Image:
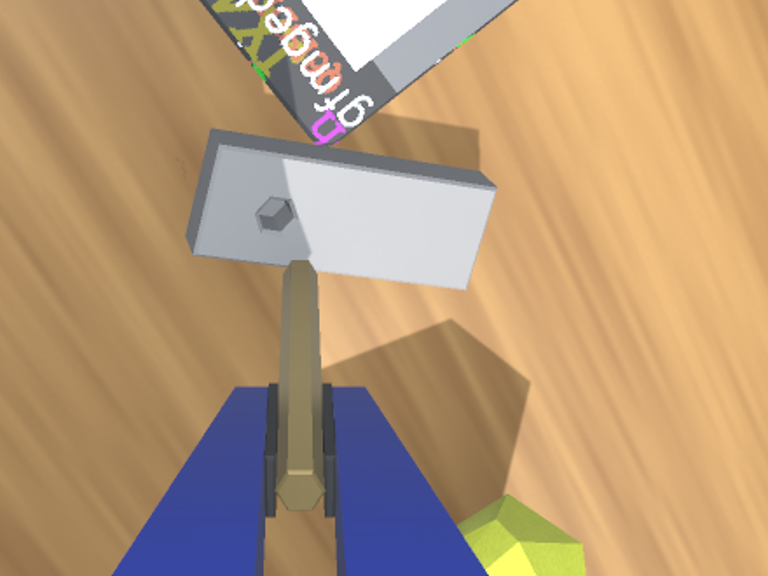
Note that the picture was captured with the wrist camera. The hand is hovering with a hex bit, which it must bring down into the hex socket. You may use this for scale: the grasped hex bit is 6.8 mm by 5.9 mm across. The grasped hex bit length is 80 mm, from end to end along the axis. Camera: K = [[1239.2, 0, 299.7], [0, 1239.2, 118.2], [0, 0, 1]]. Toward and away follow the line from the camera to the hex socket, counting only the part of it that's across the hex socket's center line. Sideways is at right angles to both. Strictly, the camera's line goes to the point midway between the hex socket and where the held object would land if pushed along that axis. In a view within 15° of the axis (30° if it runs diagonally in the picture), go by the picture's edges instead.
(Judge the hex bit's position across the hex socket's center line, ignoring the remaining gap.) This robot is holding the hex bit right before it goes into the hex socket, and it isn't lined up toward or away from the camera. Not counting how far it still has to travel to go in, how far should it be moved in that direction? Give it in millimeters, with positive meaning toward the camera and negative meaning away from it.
+12.2 mm
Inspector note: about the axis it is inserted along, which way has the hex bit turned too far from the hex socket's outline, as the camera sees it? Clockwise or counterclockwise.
counterclockwise
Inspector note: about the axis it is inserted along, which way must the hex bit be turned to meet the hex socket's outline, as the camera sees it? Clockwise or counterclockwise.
clockwise
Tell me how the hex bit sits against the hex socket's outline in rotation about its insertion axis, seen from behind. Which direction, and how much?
Counterclockwise, 14 degrees
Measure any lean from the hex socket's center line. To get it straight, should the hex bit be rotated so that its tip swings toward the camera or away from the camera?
Toward the camera
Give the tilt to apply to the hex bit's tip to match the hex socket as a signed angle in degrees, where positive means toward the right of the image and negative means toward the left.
-10°
